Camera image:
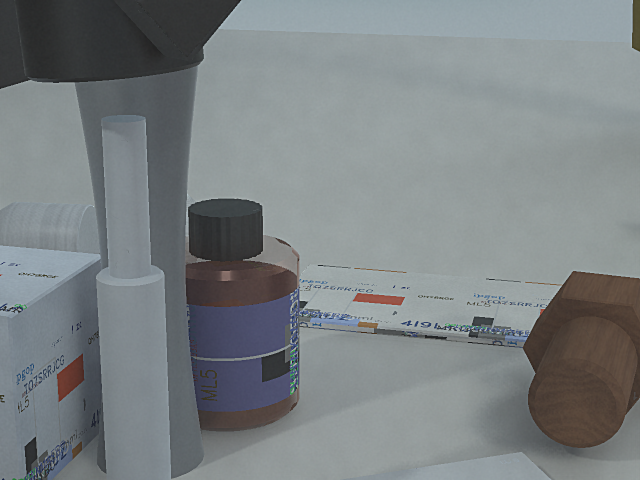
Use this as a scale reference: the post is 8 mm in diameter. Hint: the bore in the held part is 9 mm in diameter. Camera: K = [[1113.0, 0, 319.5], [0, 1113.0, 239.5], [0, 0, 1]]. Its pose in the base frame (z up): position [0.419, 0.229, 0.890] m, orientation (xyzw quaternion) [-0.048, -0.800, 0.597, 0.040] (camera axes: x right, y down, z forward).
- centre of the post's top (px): (123, 118)
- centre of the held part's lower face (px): (116, 70)
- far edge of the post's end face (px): (123, 114)
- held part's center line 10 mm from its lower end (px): (109, 14)
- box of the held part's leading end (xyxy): [26, 58, 204, 83]
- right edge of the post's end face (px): (145, 118)
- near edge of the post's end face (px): (123, 122)
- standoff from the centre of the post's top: 9 mm
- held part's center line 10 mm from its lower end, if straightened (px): (113, 14)
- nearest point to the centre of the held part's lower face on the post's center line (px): (121, 71)
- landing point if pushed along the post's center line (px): (118, 117)

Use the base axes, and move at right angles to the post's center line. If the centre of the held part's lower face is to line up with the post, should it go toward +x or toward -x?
-x

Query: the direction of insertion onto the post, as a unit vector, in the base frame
[0.00, 0.00, -1.00]

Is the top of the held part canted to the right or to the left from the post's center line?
left

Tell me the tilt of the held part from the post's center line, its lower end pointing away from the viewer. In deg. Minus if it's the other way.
-2

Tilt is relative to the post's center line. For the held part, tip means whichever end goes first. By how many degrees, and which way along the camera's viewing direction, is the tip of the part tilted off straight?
2° toward the camera

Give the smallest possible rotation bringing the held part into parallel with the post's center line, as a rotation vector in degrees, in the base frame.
[-2, -4, 0]

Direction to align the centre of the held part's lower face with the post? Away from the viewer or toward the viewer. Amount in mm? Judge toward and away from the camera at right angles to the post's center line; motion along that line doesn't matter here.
2 mm toward
